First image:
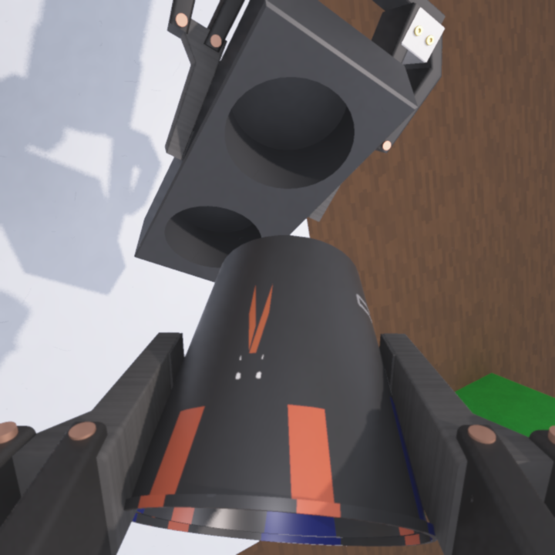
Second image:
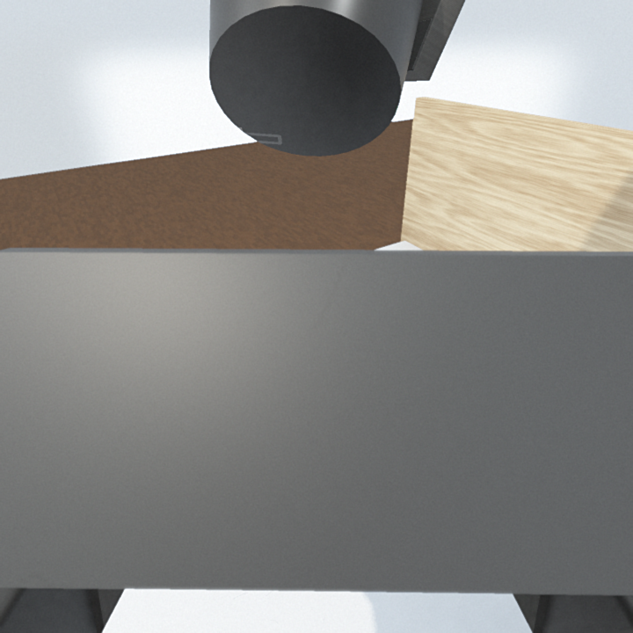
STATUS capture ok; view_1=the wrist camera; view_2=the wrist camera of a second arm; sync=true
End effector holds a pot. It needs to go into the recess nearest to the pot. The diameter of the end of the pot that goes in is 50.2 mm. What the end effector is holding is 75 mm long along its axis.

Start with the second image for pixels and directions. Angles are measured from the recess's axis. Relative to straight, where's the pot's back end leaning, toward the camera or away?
It's leaning toward the camera.
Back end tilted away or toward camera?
toward
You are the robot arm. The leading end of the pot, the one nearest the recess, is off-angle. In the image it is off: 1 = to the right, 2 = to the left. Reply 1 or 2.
2
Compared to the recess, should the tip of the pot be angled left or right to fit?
Right.
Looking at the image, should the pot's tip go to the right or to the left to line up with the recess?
right
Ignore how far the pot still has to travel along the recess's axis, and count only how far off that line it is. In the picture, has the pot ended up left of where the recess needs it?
Yes
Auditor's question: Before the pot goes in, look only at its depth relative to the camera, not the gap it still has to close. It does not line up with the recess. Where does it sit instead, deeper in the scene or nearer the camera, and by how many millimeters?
Deeper in the scene, 8 mm
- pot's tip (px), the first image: [288, 283]
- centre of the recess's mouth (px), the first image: [289, 140]
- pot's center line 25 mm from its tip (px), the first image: [285, 345]
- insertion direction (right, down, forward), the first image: [0.01, -0.83, 0.56]
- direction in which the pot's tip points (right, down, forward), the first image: [0.06, -0.79, 0.61]
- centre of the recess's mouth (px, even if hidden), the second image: [320, 340]
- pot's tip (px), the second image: [304, 96]
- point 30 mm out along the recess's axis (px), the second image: [321, 208]
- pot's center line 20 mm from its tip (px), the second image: [312, 37]
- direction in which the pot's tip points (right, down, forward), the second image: [-0.09, 0.96, -0.28]
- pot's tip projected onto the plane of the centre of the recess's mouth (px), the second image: [299, 350]
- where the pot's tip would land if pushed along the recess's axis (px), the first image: [287, 158]
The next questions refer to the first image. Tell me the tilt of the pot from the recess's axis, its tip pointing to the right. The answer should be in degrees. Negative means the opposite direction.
+3
